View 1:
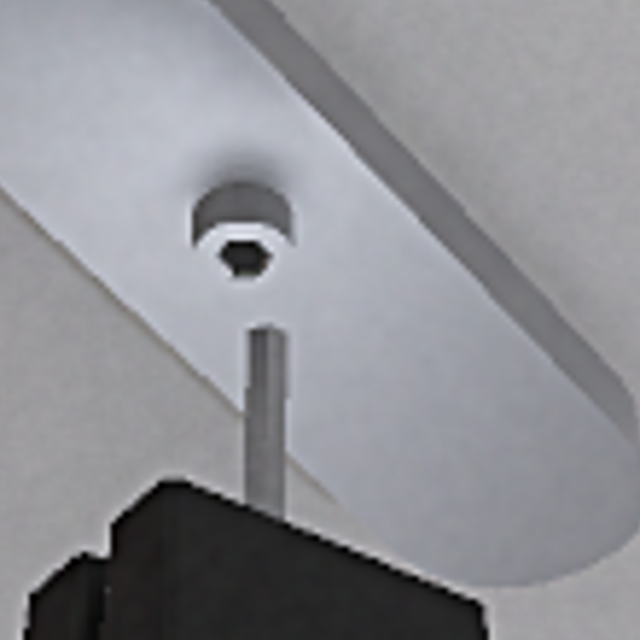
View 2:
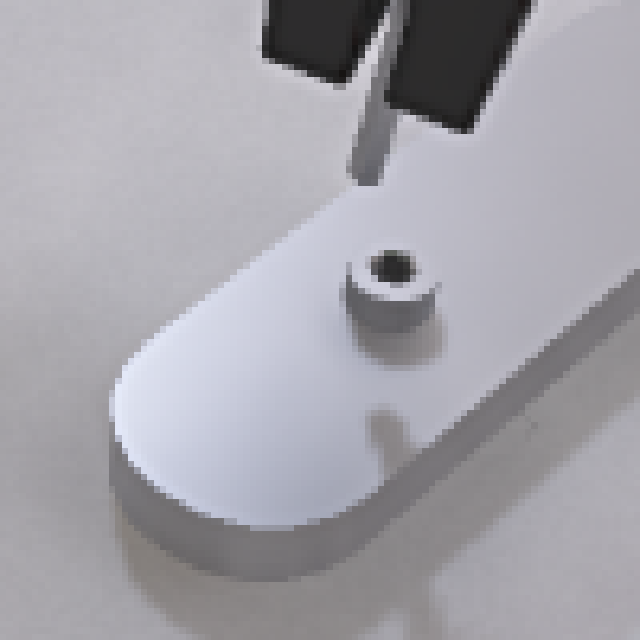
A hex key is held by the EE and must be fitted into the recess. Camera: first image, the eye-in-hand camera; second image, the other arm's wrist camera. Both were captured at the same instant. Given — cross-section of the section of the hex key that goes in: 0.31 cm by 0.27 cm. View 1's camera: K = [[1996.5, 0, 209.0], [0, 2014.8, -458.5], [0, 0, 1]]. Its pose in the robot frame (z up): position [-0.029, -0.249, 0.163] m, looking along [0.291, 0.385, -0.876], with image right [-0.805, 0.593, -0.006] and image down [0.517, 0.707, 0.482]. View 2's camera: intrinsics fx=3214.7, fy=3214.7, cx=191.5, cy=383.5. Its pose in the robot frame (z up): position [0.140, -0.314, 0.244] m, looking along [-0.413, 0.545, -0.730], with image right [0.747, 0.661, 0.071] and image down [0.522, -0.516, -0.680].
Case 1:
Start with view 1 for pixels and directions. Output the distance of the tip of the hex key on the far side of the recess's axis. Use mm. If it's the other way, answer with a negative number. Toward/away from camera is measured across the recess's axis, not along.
-3
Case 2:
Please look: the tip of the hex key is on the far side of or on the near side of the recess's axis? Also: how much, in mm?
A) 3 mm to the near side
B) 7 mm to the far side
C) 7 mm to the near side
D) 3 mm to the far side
A
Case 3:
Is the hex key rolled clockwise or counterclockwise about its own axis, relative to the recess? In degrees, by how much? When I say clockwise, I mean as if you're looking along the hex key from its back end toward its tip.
Can't tell exactly from this view: somewhere between 13° clockwise and 29° counterclockwise. I'd look again from closer, or from another side.
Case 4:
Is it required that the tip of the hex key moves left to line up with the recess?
Yes
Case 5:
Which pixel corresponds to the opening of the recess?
(243, 259)
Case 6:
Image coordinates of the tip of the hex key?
(267, 335)
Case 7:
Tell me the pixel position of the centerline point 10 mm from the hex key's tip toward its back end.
(264, 473)
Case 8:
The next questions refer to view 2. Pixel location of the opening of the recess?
(393, 267)
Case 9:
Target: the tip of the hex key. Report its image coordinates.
(364, 174)
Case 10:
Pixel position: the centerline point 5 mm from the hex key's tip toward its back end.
(376, 130)
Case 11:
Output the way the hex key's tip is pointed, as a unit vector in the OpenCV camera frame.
[-0.16, 0.66, 0.74]
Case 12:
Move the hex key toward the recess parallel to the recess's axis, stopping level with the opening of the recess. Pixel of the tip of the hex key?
(351, 257)
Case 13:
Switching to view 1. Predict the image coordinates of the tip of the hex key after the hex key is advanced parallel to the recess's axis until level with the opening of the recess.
(264, 228)
